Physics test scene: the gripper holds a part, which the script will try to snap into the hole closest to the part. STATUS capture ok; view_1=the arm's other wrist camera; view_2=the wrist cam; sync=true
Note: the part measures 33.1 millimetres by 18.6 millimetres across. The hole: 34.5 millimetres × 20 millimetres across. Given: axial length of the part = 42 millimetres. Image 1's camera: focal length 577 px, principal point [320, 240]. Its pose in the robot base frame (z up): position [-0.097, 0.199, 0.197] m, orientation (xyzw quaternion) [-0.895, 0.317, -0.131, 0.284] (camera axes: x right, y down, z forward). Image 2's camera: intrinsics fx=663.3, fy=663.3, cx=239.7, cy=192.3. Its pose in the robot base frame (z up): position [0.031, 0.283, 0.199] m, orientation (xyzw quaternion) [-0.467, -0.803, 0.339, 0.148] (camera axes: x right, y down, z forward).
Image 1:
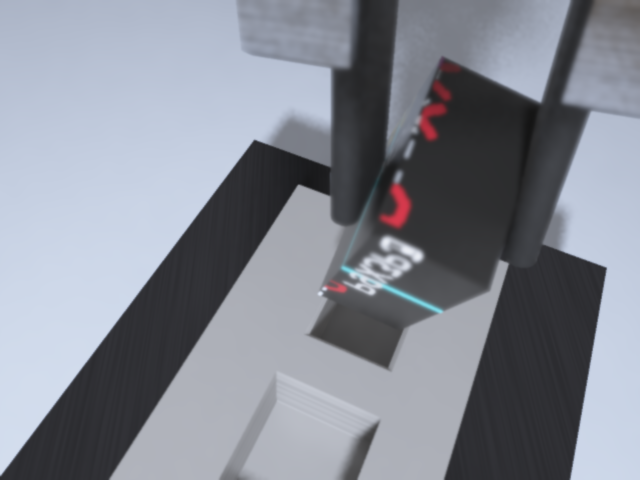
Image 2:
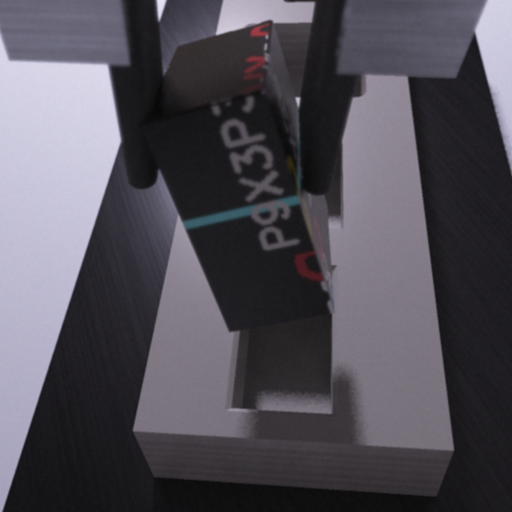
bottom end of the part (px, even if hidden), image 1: [384, 243]
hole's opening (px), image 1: [374, 291]
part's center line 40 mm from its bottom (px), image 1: [460, 170]
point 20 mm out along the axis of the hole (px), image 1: [386, 244]
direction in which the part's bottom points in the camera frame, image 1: [-0.18, 0.28, 0.94]
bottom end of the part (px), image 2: [283, 265]
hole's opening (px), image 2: [285, 332]
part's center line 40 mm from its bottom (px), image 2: [217, 75]
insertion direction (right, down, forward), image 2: [0.08, 0.68, 0.73]
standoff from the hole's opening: 22.0 mm
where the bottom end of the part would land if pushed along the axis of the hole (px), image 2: [286, 326]
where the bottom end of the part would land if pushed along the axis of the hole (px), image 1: [372, 295]

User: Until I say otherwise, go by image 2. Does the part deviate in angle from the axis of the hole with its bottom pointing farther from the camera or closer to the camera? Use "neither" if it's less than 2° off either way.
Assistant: closer

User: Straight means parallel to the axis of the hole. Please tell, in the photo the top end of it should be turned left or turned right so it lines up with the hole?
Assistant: right

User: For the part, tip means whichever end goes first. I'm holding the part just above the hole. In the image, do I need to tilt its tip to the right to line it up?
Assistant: No

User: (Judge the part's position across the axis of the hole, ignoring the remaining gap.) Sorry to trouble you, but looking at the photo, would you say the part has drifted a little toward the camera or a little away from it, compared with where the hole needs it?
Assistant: away

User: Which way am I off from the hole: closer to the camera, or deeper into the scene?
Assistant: Deeper into the scene.

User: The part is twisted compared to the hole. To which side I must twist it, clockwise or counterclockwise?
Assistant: Clockwise

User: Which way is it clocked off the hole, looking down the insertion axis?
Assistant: Counterclockwise
